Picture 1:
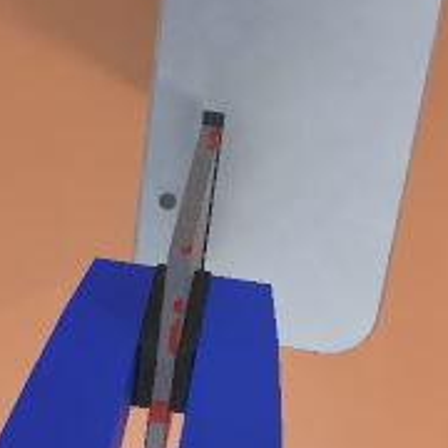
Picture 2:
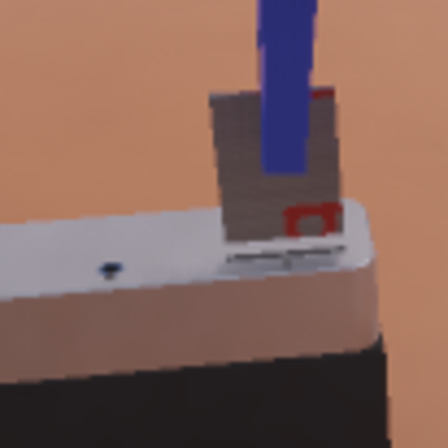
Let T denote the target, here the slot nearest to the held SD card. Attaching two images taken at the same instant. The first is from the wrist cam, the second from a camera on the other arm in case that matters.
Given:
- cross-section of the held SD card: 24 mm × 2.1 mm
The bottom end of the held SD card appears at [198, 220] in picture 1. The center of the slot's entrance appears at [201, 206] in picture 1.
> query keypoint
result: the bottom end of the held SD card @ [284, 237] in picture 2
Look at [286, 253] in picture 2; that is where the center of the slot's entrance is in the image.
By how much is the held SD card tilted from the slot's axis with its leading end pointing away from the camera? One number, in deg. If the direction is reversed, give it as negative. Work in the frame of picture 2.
0.0
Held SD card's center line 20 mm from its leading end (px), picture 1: [179, 301]
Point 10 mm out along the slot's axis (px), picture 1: [193, 243]
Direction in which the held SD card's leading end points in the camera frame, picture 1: [-0.01, -0.46, 0.89]
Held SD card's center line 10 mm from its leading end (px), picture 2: [280, 193]
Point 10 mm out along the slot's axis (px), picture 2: [282, 210]
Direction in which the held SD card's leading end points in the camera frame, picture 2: [0.01, 0.84, 0.54]
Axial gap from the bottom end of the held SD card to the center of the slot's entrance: 3.9 mm
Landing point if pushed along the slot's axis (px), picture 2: [286, 253]
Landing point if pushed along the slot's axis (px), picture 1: [201, 206]
